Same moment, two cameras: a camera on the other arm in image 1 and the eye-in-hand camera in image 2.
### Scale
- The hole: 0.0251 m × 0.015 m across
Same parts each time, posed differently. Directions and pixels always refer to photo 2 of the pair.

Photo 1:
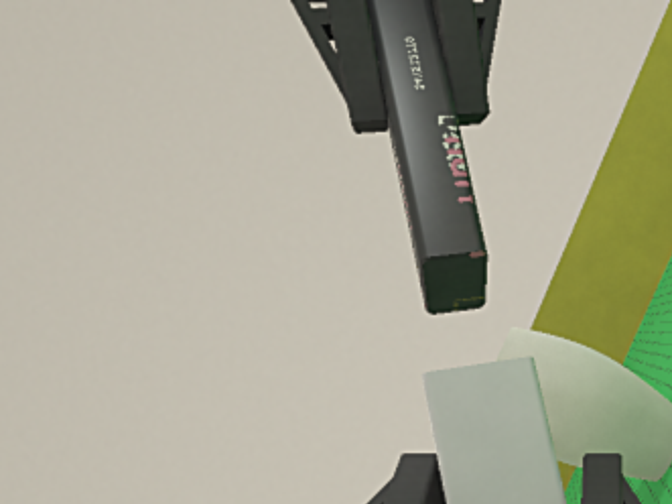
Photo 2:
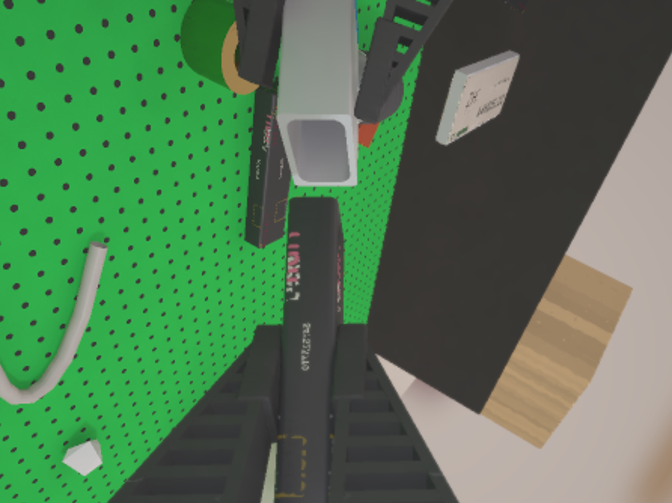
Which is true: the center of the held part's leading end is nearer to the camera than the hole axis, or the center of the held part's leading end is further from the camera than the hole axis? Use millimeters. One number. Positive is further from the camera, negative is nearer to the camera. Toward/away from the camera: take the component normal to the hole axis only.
0.0
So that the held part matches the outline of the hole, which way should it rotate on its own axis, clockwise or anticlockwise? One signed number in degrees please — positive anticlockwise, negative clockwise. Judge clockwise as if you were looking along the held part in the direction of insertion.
0.0
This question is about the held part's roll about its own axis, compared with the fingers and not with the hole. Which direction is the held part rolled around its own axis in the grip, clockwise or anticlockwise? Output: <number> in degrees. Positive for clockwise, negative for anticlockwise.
0.0
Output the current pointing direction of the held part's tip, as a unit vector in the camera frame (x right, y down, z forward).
[-0.02, -0.95, 0.30]

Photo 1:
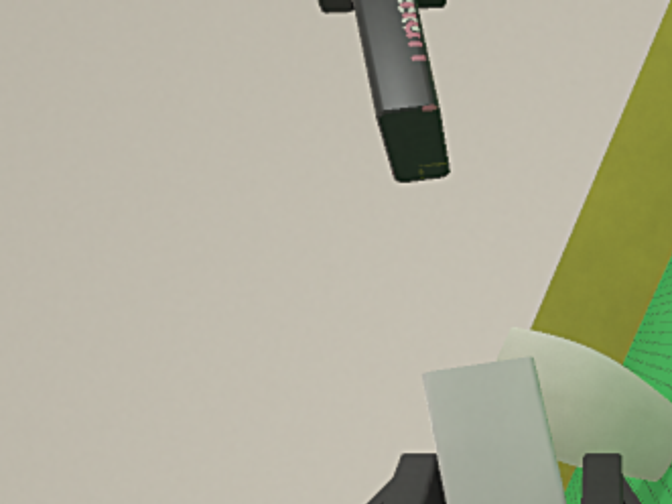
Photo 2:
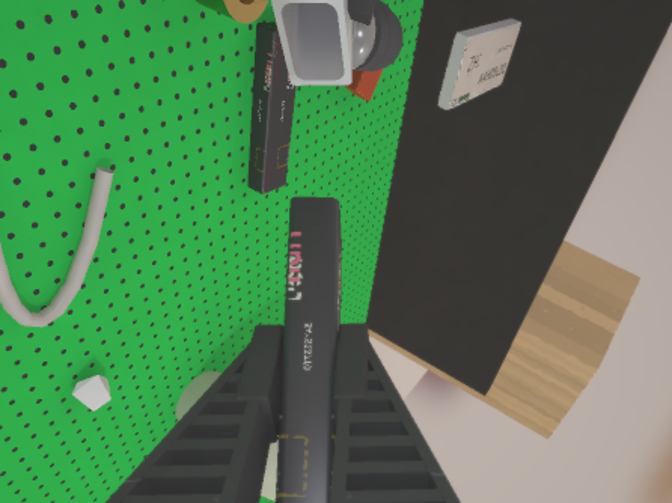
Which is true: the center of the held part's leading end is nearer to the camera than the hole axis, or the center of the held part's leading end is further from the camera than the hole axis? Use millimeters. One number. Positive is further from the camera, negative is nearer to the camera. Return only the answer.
4.5
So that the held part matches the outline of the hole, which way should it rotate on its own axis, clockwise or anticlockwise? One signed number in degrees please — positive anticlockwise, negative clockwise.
4.2
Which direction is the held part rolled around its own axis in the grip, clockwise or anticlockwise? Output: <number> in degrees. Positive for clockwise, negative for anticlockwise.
3.3
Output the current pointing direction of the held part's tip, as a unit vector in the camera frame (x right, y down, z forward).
[-0.02, -0.95, 0.30]

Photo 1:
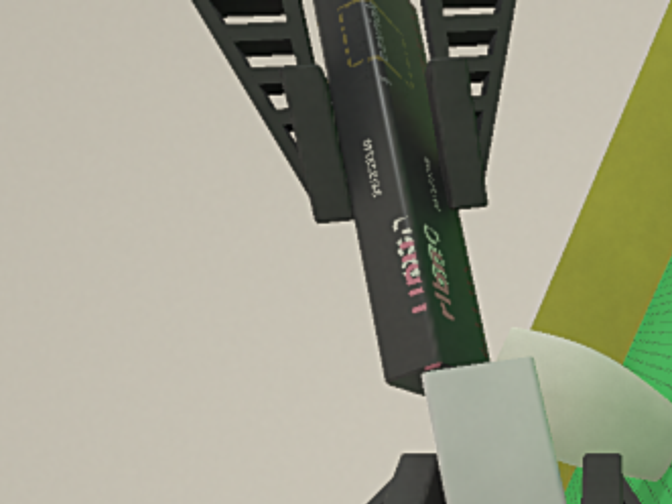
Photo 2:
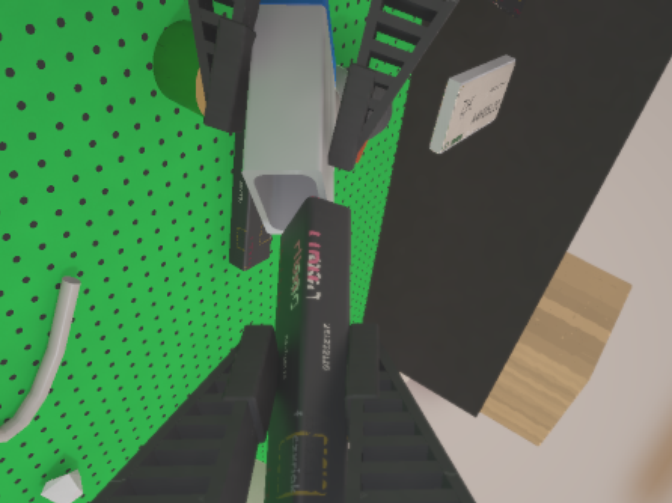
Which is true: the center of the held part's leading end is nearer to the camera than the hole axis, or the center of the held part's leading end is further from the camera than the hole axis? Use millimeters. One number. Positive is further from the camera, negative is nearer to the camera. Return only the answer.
2.1
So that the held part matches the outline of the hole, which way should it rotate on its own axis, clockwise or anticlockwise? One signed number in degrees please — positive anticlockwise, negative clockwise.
29.4
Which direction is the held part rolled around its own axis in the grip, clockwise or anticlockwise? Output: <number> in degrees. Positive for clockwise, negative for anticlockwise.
29.4
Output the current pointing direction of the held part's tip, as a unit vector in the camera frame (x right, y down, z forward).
[-0.02, -0.94, 0.33]

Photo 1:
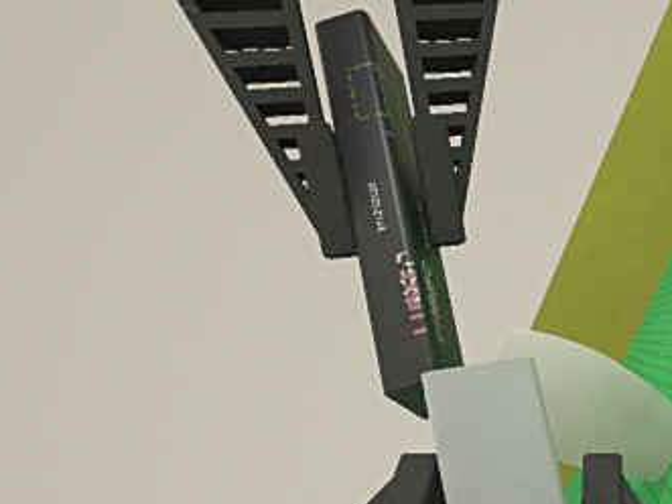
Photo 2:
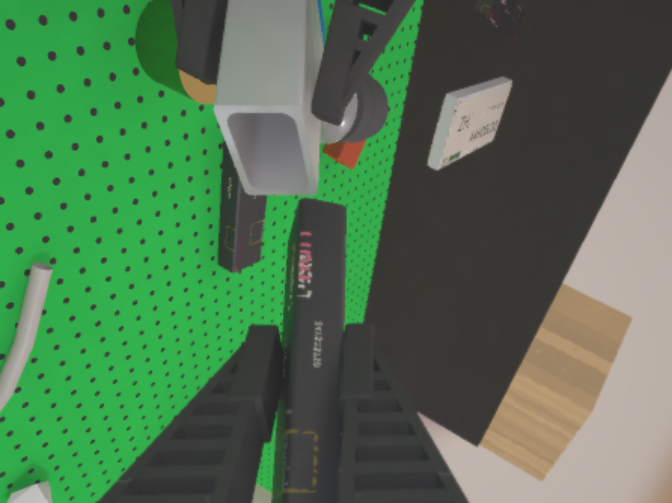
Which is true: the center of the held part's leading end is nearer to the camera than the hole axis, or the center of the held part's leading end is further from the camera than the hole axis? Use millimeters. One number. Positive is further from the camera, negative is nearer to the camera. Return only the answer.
17.1
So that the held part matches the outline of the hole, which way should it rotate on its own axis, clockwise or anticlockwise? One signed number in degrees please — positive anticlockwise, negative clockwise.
18.1
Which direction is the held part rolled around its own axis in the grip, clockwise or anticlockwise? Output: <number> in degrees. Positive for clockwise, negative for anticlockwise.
18.1
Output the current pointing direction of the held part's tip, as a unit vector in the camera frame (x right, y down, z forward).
[-0.02, -0.93, 0.36]
